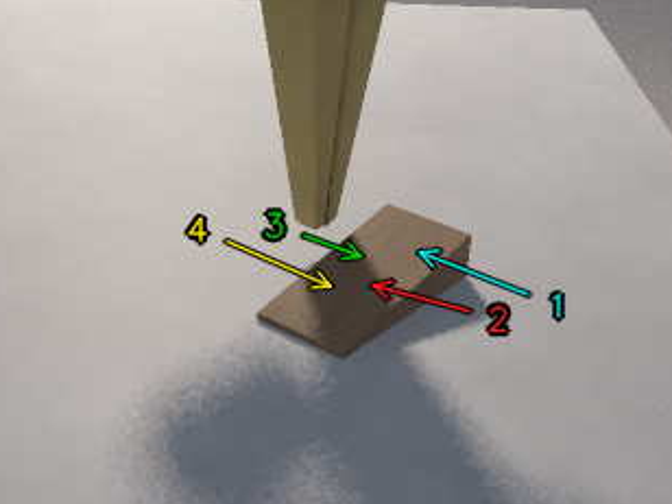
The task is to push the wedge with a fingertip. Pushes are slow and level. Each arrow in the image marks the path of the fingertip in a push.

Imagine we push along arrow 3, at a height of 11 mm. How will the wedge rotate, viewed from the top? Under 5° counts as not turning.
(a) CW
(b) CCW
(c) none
c

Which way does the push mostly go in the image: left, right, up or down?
right

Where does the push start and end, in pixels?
From [303, 235] to [360, 256]
